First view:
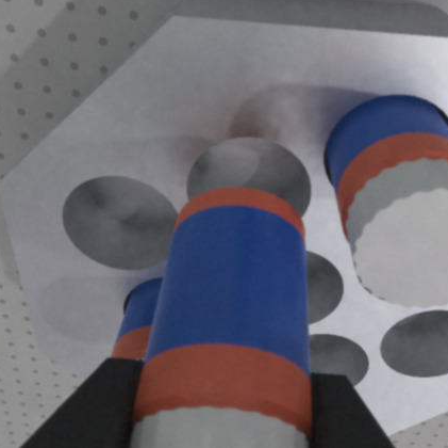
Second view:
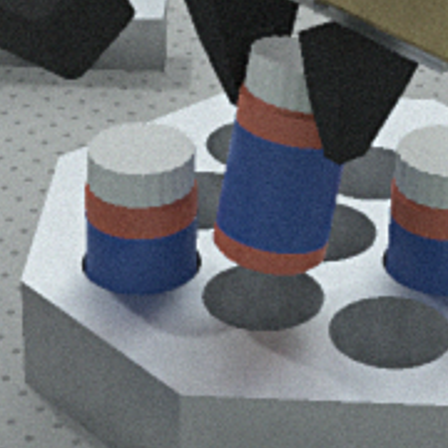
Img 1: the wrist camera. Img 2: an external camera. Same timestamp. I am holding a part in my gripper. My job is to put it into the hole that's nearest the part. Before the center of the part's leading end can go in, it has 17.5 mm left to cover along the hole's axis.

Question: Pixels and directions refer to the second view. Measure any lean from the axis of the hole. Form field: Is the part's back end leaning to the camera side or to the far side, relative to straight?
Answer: The back end leans 8° to the far side.
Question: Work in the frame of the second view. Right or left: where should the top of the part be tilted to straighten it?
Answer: left
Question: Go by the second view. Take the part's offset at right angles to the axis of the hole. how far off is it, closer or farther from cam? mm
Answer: closer, 1 mm
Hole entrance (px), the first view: (248, 192)
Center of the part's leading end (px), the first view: (240, 227)
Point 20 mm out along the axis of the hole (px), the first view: (246, 233)
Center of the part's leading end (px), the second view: (267, 251)
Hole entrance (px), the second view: (263, 296)
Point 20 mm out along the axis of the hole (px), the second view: (264, 242)
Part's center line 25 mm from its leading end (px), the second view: (282, 179)
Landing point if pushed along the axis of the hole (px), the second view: (266, 298)
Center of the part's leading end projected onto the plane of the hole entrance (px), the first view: (244, 192)
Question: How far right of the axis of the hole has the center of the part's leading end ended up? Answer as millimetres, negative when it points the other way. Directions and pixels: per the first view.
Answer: -2
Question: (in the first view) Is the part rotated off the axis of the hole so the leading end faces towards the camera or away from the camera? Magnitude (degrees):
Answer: 12 degrees towards
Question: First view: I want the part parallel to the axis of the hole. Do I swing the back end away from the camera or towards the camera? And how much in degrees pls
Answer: 12 degrees towards
